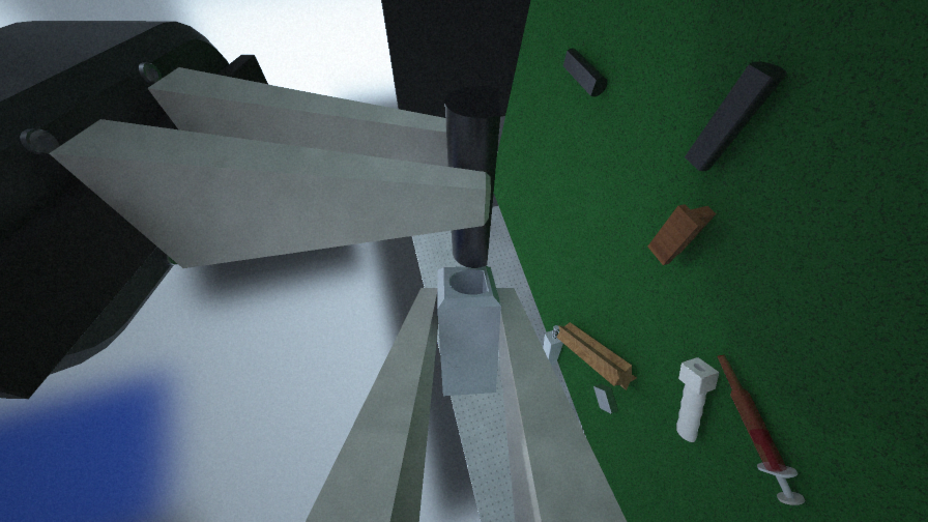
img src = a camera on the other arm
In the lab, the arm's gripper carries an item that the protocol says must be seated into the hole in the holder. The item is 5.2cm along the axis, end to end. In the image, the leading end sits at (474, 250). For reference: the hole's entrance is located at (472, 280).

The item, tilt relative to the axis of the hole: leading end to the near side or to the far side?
far side

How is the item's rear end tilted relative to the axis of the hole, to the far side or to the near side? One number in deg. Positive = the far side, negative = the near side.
-21.4

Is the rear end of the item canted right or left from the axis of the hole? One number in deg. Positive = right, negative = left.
1.0

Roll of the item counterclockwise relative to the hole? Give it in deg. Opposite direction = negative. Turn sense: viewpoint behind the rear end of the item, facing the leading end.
-5.4

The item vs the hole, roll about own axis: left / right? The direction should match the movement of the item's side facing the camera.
left

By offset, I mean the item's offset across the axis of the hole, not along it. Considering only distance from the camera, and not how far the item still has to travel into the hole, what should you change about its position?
Move it closer to the camera

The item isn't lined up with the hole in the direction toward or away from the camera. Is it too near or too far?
Too far

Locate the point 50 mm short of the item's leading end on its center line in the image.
(479, 111)

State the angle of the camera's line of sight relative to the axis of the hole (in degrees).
56.4°

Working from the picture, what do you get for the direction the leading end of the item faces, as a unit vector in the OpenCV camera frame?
[0.00, 0.62, 0.78]

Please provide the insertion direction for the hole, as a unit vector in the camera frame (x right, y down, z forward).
[0.01, 0.87, 0.50]

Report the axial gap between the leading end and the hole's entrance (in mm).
10.3 mm

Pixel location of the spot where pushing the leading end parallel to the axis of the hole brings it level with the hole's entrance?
(474, 275)
